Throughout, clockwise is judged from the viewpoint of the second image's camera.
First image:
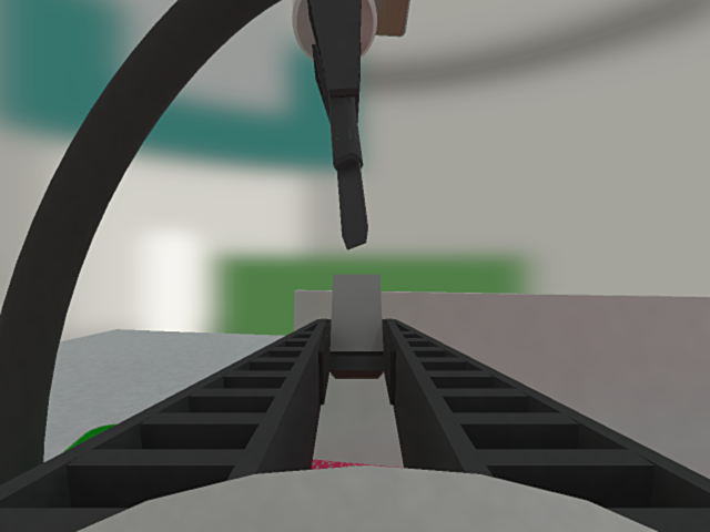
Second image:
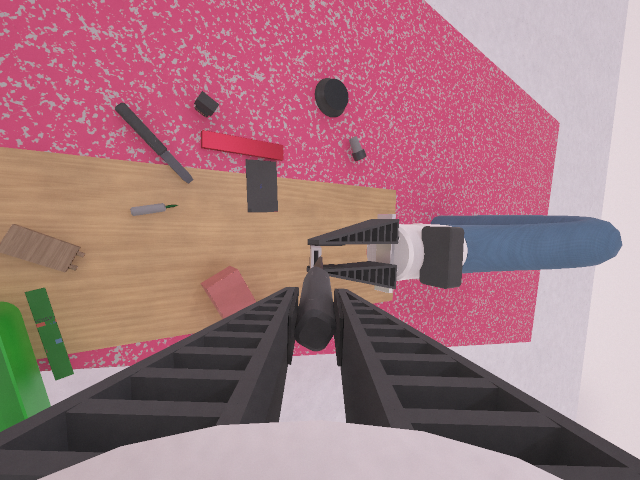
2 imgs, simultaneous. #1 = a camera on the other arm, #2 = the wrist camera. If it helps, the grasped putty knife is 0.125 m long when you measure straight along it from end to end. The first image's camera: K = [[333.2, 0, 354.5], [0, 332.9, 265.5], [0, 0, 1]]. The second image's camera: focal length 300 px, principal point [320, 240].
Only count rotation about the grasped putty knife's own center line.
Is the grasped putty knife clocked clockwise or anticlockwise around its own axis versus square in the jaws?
Clockwise
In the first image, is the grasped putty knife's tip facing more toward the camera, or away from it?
Toward
